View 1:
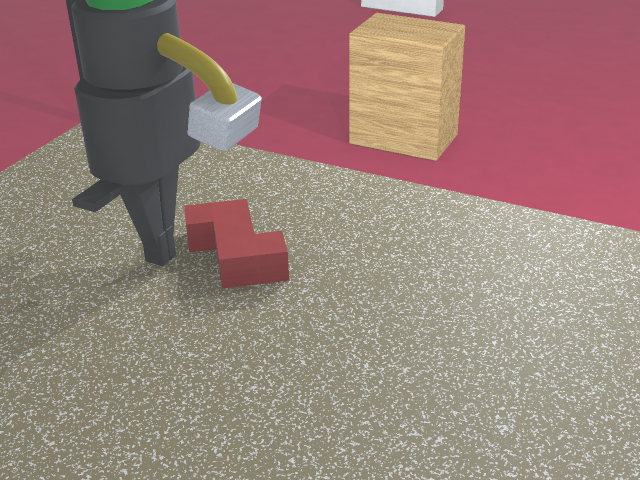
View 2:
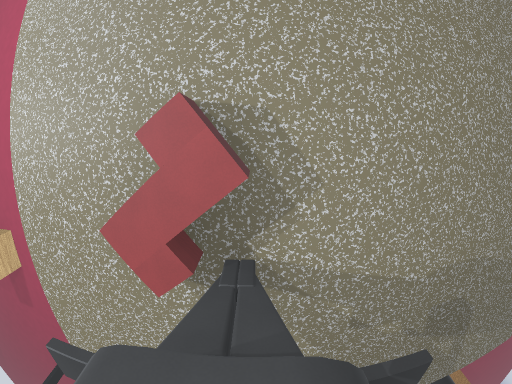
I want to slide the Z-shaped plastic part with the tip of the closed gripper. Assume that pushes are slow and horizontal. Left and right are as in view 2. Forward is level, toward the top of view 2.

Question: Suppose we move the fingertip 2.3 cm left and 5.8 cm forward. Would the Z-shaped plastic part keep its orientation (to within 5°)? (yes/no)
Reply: no

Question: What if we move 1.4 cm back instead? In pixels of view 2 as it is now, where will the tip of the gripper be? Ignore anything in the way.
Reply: (241, 291)

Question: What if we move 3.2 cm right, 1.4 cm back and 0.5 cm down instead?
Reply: (293, 286)
